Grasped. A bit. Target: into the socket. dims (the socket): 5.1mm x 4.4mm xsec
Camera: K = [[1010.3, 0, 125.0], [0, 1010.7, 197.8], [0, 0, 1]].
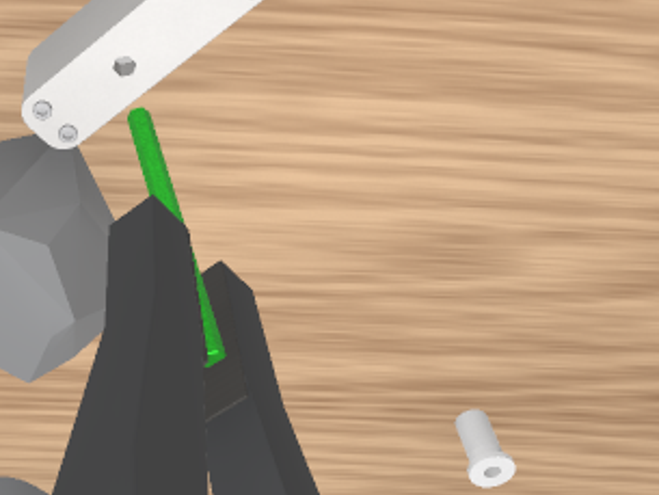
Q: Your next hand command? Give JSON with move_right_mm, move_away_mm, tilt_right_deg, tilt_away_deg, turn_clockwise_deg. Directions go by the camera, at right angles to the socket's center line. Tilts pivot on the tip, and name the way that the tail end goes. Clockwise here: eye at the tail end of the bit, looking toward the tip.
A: {"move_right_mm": -2.1, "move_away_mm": -6.1, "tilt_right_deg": -9, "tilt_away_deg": -13, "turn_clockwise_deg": -1}
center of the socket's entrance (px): [124, 66]
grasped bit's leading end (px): [138, 114]
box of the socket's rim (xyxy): [113, 56, 136, 76]
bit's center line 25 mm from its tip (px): [164, 202]
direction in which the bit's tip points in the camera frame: [-0.19, -0.71, 0.67]
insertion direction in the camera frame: [-0.03, -0.57, 0.82]
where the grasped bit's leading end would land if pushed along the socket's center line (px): [136, 91]
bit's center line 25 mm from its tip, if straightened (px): [143, 182]
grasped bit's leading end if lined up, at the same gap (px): [125, 89]
